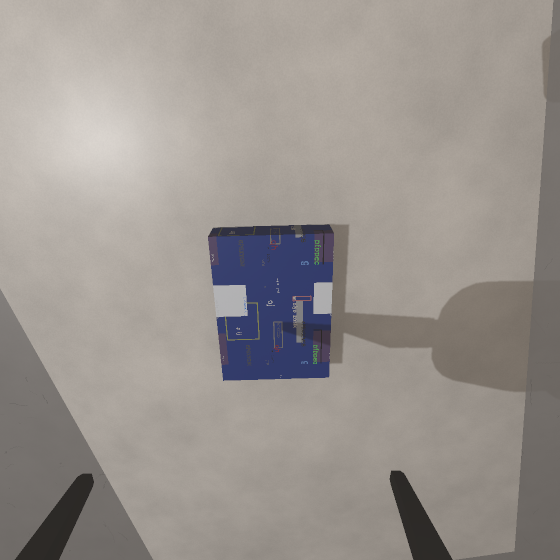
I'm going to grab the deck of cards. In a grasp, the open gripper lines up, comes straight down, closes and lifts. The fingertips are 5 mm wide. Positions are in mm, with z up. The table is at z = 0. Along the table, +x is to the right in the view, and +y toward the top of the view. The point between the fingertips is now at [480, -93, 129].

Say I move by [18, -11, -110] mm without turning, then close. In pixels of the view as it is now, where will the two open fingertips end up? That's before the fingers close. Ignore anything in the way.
[210, 325] and [365, 325]

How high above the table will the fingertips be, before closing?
19 mm

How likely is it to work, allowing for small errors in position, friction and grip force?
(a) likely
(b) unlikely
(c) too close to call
c

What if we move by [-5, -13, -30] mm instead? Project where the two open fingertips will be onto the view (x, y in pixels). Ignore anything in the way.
[120, 432] and [351, 430]

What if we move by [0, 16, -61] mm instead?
[147, 329] and [355, 328]
